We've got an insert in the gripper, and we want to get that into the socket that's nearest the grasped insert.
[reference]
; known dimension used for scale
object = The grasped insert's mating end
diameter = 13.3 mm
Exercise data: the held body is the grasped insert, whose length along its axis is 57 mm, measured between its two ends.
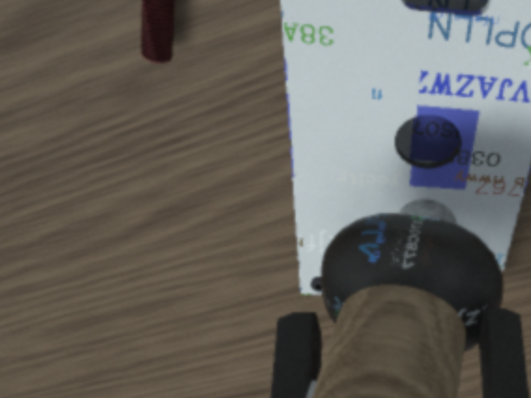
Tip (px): [427, 221]
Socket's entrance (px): [428, 142]
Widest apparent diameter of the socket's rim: 67 px
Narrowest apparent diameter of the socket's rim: 54 px
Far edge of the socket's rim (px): [428, 168]
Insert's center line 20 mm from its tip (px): [412, 287]
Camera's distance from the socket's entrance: 14.8 cm
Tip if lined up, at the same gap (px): [429, 181]
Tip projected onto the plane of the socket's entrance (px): [426, 182]
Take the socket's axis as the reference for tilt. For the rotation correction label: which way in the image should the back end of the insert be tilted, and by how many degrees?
Right, 10°
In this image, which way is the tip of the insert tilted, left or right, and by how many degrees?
Right, 10 degrees
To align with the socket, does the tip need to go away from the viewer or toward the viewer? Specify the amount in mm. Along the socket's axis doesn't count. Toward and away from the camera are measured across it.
11.4 mm toward
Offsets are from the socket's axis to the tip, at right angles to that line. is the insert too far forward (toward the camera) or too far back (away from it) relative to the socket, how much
too far back, 11.4 mm
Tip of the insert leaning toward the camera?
No
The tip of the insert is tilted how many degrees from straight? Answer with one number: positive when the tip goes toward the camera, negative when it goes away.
-3°
